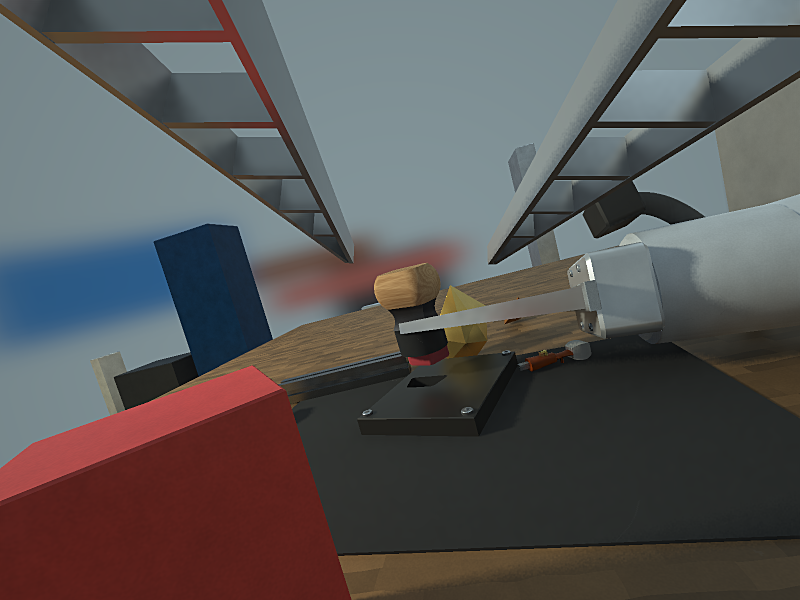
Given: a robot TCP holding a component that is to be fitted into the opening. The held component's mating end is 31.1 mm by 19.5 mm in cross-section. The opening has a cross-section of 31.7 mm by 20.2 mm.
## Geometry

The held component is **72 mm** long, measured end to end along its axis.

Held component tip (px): (427, 360)
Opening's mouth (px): (424, 381)
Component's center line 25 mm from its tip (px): (418, 329)
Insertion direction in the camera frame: [0.26, 0.96, 0.10]
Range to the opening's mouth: 28.8 cm
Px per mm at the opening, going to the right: 1.3
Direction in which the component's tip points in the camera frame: [0.27, 0.95, 0.14]
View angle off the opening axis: 71.2°
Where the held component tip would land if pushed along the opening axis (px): (432, 378)
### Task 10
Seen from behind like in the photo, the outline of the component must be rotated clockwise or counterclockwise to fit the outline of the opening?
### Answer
counterclockwise
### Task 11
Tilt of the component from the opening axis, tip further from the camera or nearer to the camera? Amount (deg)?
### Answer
Further, 2.5°
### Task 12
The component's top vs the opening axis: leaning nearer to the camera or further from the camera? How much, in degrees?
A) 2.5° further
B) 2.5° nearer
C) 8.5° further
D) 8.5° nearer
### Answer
B
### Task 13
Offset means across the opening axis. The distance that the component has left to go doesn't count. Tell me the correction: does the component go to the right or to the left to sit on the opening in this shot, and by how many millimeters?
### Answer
To the left, 6.3 millimeters
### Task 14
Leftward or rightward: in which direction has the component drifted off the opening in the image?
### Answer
Rightward
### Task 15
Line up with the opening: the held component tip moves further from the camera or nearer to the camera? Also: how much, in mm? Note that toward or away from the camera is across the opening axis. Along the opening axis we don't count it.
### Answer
Hard to tell from this view: probably between 9.0 mm nearer and 1.0 mm further. A closer look or another angle would help.
